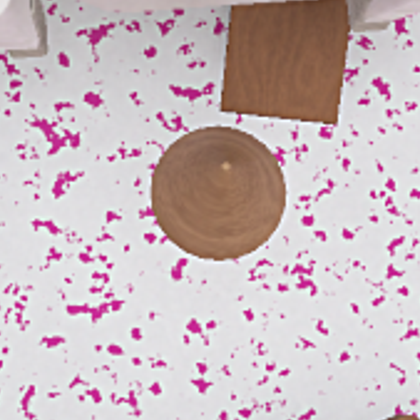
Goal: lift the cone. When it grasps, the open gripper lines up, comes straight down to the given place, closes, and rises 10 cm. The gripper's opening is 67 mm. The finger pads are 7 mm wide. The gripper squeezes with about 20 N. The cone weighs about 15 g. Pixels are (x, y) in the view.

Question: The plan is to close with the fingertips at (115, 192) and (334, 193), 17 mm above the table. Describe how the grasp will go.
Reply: It's held firmly, and lifts cleanly.
